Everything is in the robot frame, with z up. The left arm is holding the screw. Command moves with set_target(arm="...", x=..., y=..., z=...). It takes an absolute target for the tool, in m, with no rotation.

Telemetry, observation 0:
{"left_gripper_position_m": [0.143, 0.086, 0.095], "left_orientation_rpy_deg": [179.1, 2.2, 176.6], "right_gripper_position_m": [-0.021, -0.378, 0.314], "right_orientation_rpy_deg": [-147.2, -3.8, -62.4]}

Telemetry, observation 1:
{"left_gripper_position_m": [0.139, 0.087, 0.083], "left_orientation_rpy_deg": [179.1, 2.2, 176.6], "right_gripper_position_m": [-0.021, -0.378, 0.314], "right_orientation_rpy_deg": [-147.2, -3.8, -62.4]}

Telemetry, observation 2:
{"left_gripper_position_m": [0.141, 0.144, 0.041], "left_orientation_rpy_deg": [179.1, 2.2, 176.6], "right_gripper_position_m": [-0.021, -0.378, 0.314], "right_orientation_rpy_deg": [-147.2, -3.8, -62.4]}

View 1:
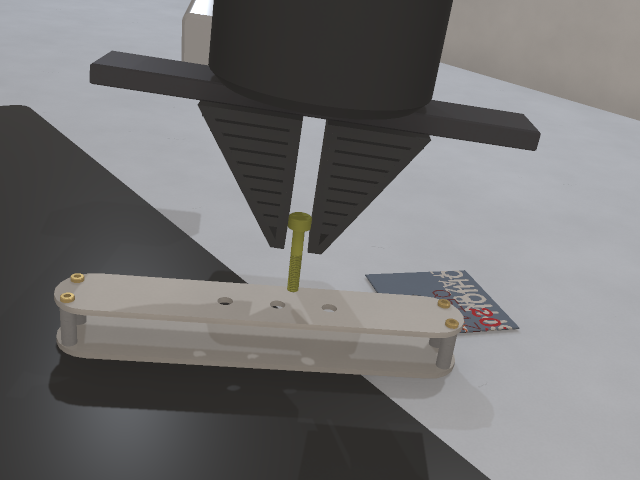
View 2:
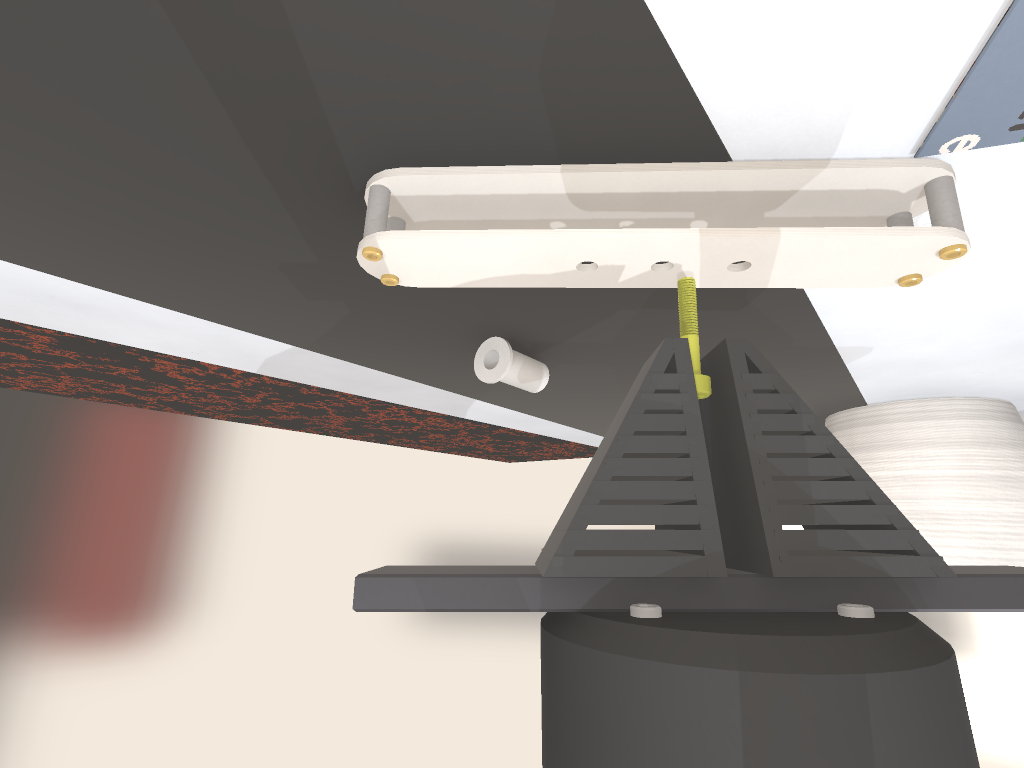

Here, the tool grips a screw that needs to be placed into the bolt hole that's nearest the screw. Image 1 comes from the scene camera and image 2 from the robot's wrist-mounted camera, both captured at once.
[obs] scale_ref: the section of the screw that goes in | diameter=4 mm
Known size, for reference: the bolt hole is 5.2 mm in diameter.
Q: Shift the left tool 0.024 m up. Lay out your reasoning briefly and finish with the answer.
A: Now at [0.141, 0.144, 0.041]
Move by [0.000, 0.000, 0.024]
x: 0.141 + 0.000 = 0.141
y: 0.144 + 0.000 = 0.144
z: 0.041 + 0.024 = 0.065
So: set_target(arm="left", x=0.141, y=0.144, z=0.065)
